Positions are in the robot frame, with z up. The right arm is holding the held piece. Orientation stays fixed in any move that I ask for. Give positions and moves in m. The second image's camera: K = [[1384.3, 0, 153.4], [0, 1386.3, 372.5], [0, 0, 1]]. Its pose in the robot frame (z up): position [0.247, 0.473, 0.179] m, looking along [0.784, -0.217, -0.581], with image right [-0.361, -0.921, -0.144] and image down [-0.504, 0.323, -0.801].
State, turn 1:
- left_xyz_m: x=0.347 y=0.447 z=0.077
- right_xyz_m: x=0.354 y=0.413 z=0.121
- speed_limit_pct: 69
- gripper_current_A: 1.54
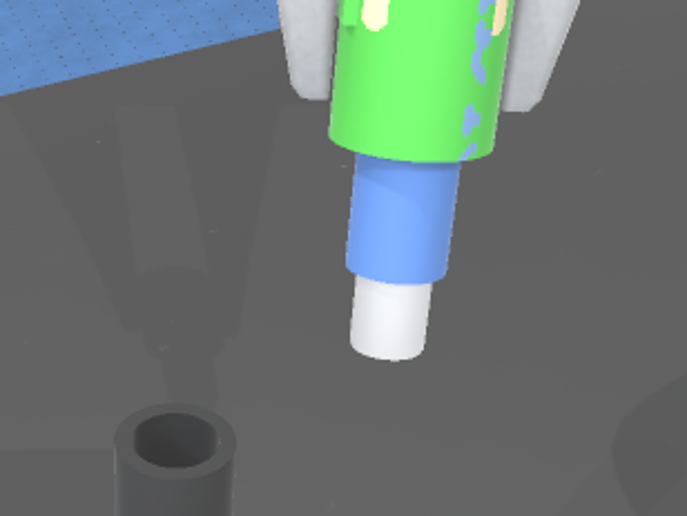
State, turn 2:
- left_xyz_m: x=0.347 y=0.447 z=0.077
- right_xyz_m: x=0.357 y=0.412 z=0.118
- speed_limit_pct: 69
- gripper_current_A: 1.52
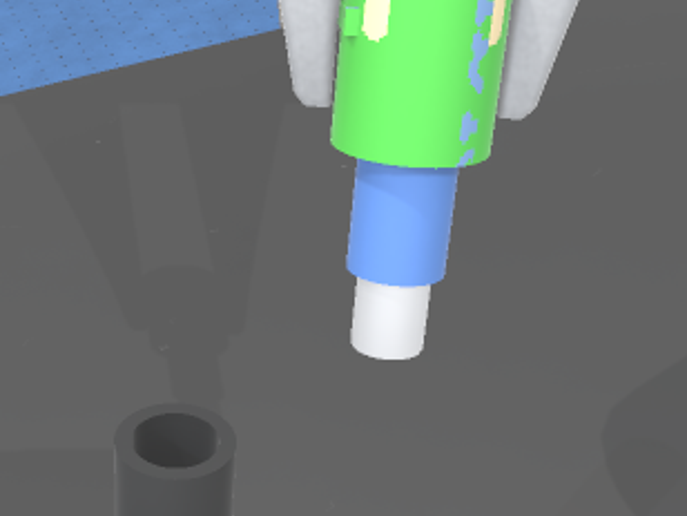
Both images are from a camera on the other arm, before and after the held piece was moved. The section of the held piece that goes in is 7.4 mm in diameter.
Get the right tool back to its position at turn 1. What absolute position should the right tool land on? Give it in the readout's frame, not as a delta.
x=0.354 y=0.413 z=0.121
